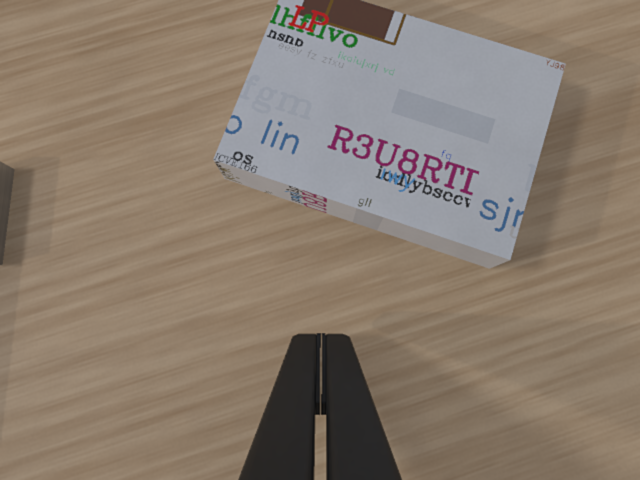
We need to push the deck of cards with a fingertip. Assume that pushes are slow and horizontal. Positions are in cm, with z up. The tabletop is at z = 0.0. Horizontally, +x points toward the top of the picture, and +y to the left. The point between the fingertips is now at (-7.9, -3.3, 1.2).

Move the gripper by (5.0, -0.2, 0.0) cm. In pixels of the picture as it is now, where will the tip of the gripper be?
(329, 163)

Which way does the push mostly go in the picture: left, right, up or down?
up

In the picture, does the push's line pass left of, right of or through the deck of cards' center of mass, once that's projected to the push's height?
Left of it

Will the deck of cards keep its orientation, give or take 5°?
No.

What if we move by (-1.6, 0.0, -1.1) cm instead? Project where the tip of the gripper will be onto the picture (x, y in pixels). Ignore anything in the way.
(321, 395)
